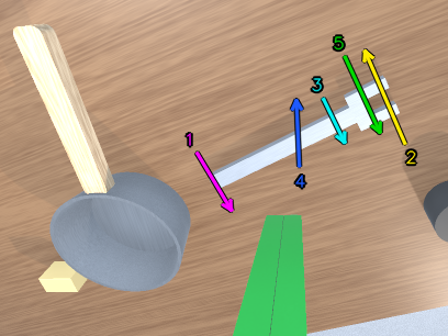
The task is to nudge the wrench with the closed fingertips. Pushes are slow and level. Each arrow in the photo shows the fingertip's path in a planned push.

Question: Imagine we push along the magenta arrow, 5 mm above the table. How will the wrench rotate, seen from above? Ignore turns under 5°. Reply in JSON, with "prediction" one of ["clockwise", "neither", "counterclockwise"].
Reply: {"prediction": "counterclockwise"}

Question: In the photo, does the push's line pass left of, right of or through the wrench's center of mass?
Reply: Left of it

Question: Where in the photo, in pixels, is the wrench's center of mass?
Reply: [303, 137]

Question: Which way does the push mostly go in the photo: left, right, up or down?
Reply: down

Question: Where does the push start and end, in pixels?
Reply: From [197, 153] to [231, 210]
